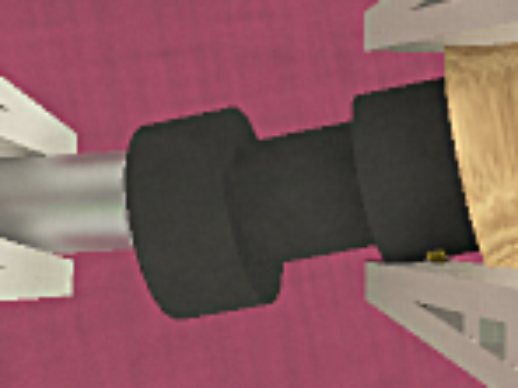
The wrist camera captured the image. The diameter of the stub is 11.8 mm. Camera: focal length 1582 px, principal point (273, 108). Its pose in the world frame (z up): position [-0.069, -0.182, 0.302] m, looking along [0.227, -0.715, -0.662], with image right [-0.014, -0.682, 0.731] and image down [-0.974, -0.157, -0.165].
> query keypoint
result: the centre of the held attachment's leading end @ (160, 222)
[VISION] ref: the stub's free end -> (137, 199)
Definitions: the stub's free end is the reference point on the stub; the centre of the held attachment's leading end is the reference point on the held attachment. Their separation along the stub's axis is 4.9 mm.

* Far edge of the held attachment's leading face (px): (189, 220)
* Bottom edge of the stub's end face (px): (139, 249)
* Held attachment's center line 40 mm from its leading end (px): (509, 154)
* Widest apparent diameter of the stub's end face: 99 px
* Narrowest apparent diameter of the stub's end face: 31 px
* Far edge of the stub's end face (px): (152, 198)
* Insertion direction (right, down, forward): [-0.97, 0.07, 0.22]
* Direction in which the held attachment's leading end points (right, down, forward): [-0.95, 0.20, 0.23]
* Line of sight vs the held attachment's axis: 72°
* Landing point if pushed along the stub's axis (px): (119, 224)
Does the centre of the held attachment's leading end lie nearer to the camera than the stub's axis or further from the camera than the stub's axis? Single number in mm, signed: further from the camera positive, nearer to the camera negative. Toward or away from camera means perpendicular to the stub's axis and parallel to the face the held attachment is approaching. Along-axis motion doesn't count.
-7
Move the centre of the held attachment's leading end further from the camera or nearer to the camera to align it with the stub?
Further
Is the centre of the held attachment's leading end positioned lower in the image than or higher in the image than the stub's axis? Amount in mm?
Lower, 3 mm
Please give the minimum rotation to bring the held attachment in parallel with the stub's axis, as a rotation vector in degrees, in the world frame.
[2, -7, -4]
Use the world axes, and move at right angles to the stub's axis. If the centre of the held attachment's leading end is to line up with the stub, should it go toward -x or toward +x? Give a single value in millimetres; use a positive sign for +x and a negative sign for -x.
4
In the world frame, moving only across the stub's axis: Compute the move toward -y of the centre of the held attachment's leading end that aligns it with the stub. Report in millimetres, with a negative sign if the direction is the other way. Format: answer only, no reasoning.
6
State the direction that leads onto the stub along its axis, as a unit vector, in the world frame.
[0.00, 0.49, -0.87]
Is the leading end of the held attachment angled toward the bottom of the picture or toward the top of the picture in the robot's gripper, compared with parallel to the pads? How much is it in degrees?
Down, 11°
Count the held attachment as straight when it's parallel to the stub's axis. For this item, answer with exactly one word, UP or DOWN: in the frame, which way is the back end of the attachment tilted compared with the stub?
UP
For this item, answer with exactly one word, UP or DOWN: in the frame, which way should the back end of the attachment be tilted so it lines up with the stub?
DOWN
